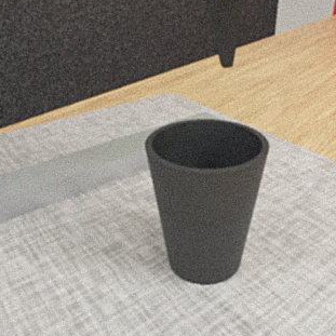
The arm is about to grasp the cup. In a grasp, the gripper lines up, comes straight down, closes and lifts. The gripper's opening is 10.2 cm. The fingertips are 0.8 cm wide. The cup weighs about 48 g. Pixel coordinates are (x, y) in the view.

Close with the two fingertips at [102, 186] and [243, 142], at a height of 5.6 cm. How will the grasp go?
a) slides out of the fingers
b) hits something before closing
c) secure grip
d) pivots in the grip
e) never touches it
a
